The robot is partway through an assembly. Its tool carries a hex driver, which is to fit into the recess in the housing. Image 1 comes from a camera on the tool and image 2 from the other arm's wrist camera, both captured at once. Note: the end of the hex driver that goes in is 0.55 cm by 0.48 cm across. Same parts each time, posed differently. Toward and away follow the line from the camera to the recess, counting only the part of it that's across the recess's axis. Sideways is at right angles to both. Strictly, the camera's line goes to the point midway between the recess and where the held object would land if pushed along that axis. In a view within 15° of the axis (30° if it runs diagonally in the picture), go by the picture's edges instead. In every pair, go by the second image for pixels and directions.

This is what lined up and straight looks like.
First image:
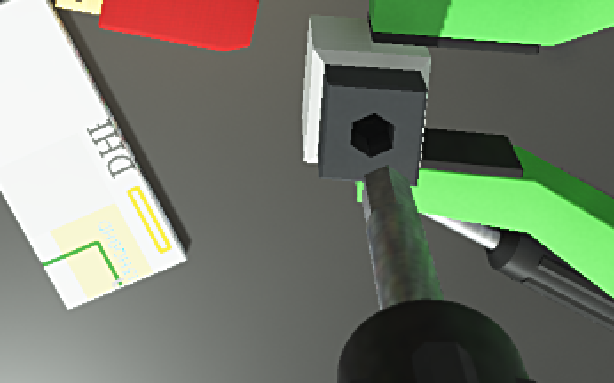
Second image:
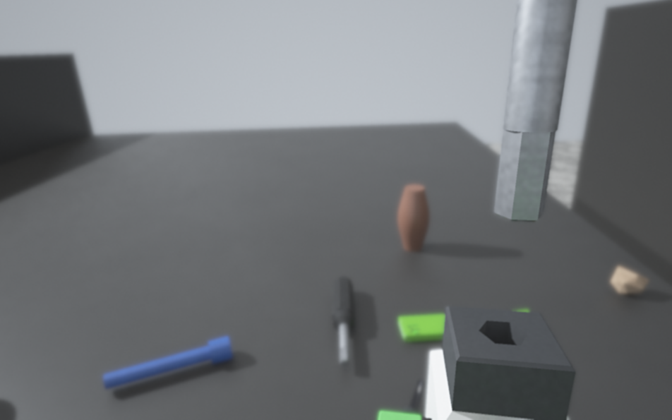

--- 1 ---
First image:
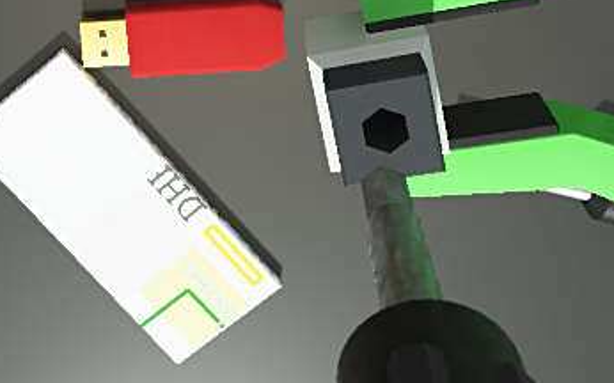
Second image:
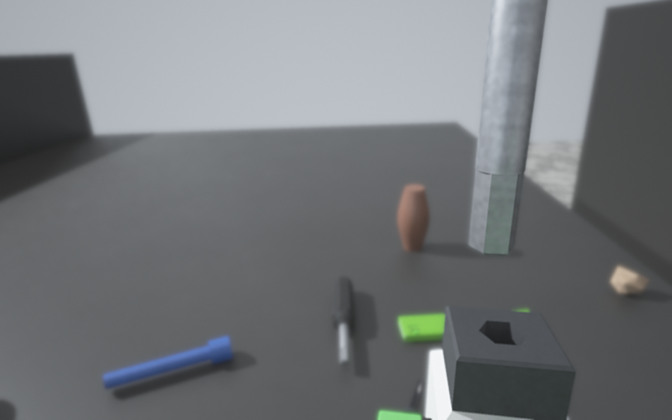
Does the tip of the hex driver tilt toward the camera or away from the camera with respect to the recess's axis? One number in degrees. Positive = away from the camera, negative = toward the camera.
0
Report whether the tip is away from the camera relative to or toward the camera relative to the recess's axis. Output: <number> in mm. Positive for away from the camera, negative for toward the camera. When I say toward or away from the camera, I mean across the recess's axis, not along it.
+0.9

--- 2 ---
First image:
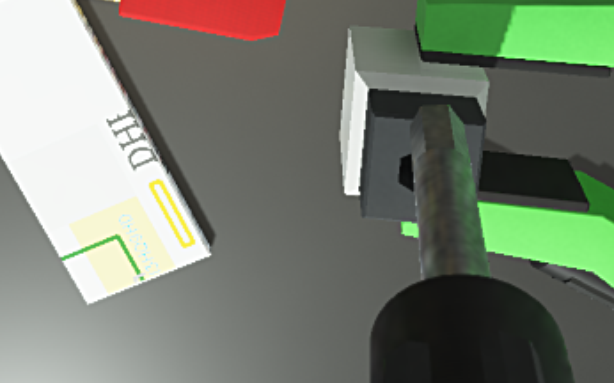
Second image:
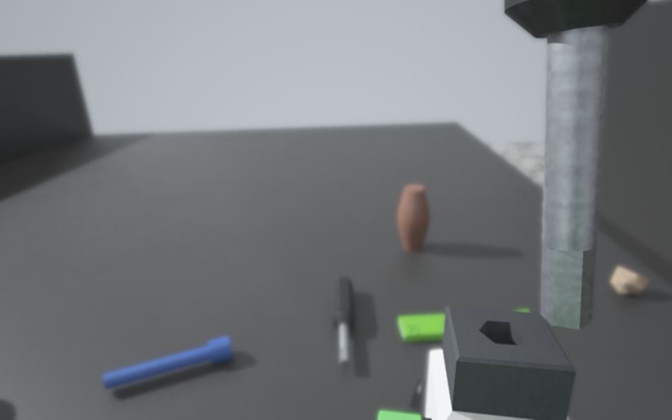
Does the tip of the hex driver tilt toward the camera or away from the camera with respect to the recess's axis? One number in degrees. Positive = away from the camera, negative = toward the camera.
-1

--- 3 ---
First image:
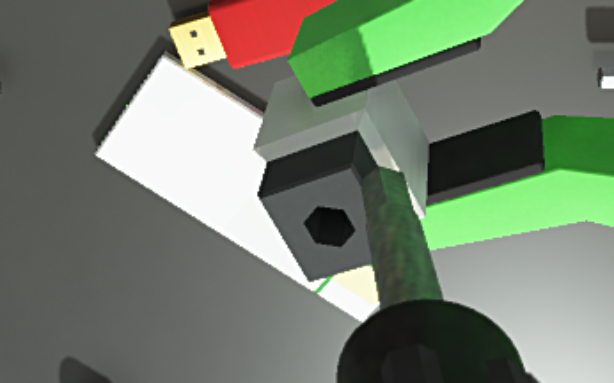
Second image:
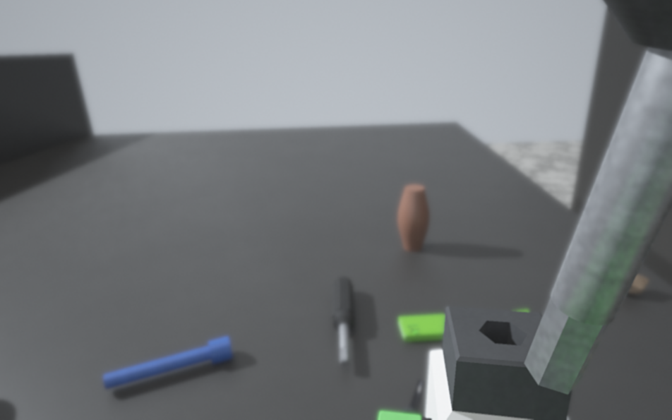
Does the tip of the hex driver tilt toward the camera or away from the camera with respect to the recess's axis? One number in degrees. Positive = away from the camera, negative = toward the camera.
+10
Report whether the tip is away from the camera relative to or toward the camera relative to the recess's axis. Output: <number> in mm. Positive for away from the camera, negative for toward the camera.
-6.8

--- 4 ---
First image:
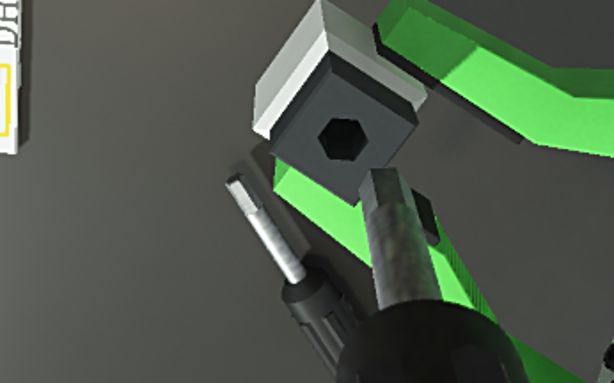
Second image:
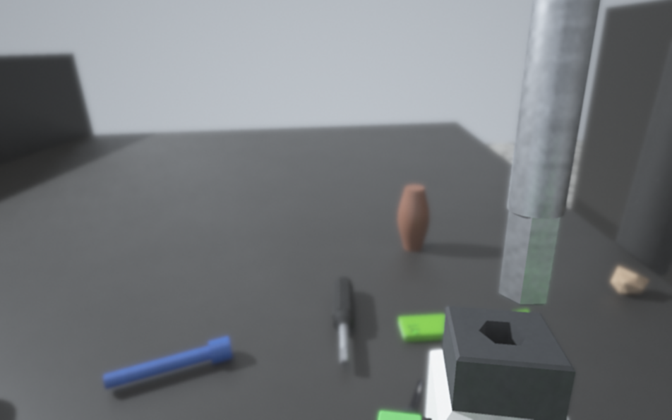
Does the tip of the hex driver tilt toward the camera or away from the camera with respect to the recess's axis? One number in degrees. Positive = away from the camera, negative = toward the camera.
0
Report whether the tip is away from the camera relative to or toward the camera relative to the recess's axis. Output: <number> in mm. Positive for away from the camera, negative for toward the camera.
-4.4

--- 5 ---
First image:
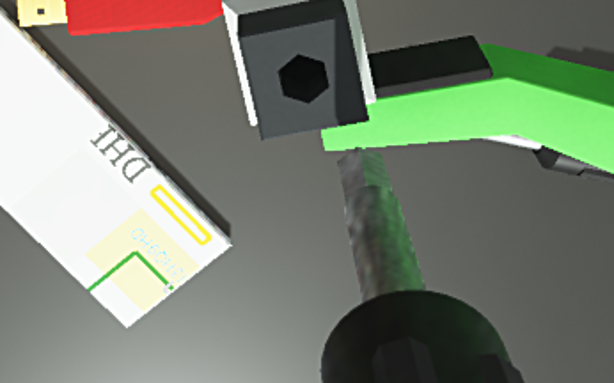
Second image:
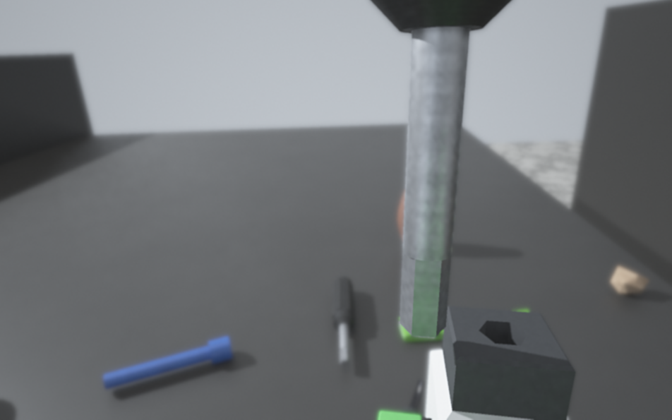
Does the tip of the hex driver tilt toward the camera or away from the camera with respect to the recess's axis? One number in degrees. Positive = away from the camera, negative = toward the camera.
0
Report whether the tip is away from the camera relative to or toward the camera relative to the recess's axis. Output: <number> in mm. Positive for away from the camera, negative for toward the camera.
-6.0
